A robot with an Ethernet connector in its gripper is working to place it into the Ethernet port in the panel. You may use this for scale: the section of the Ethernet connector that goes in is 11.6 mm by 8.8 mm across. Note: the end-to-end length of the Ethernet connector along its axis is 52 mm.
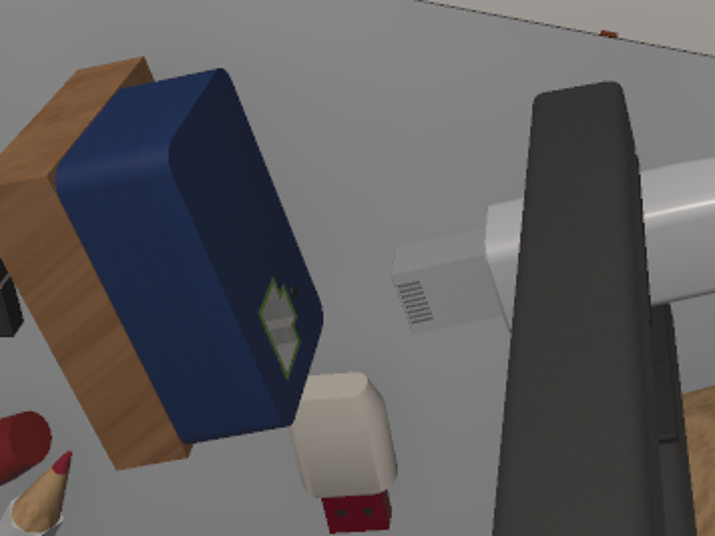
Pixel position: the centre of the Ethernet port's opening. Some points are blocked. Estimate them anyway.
[280, 328]
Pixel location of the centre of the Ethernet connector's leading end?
[403, 291]
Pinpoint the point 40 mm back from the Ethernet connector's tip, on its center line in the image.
[657, 235]
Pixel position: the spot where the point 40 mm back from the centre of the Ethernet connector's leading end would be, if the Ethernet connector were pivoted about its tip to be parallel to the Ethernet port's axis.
[659, 243]
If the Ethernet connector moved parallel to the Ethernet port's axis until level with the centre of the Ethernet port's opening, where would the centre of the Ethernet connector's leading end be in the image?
[271, 316]
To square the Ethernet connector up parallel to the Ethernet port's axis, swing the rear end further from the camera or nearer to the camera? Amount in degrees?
Nearer, 1°
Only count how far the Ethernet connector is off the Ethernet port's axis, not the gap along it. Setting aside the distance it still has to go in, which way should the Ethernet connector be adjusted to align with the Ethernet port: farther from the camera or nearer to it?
Farther
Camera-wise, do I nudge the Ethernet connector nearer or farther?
farther
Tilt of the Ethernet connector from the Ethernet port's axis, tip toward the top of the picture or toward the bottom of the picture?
Down
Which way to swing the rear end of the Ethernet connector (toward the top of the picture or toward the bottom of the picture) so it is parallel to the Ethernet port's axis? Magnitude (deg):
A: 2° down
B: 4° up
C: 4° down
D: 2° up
A
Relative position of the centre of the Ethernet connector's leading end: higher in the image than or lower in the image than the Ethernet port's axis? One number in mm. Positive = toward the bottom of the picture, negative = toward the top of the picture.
-2.0
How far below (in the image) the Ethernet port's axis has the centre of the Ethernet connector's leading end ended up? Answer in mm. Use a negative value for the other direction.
-2.0
